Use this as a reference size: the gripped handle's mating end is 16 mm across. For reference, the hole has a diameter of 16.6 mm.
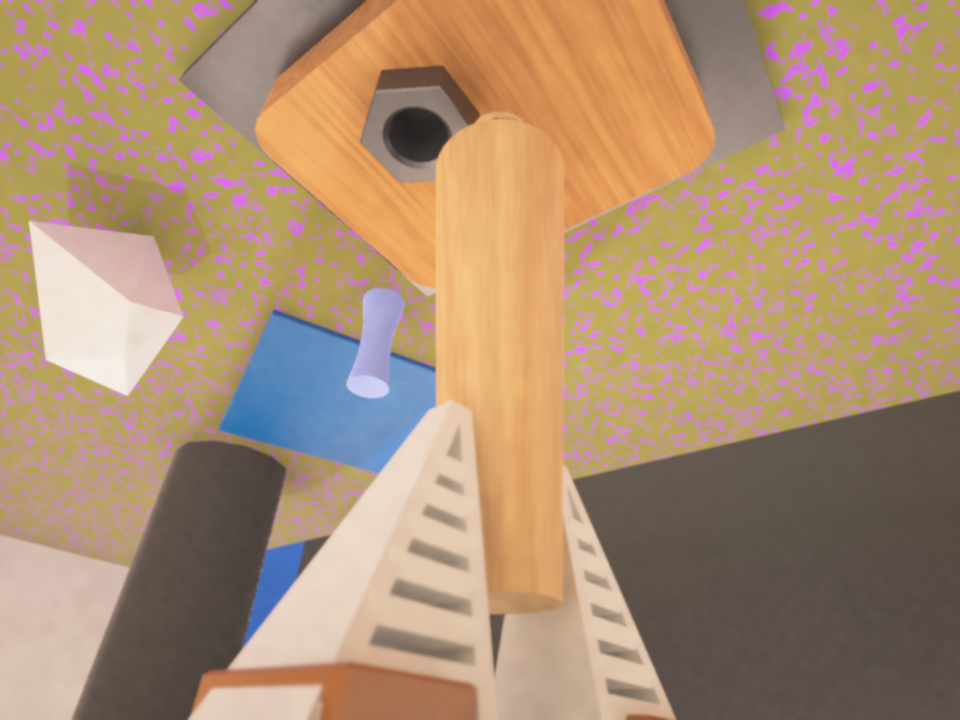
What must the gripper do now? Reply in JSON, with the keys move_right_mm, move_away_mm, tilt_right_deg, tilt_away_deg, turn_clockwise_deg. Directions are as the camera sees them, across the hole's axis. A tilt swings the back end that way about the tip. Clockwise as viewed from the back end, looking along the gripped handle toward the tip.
{"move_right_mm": -21.3, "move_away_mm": 6.9, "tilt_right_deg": -2, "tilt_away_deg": -2, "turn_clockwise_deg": 0}
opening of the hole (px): (417, 139)
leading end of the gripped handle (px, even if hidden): (499, 136)
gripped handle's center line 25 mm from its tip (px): (499, 203)
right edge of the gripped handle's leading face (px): (527, 139)
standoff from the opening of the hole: 3 mm
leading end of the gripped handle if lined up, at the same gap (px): (416, 146)
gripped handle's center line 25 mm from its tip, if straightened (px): (496, 200)
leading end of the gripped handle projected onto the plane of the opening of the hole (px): (500, 129)
